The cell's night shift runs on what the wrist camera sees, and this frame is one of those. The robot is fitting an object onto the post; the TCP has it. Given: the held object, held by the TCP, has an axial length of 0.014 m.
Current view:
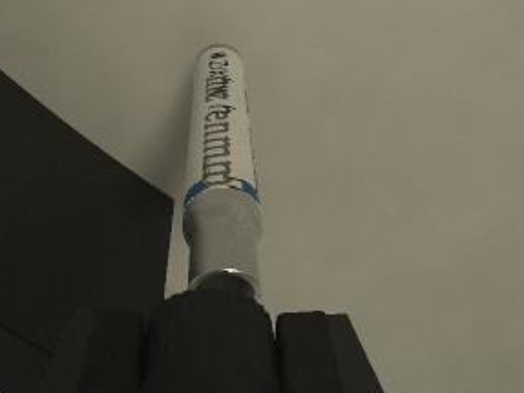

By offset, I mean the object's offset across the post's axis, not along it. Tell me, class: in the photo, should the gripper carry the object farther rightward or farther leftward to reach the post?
It should carry it farther rightward.

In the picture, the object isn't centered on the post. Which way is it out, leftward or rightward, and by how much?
Leftward, 2 mm
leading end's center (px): (209, 328)
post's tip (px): (224, 294)
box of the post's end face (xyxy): [187, 269, 261, 317]
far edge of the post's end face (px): (224, 317)
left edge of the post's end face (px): (187, 294)
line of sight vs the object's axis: 47°
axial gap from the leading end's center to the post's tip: 0.010 m
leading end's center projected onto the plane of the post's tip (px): (209, 288)
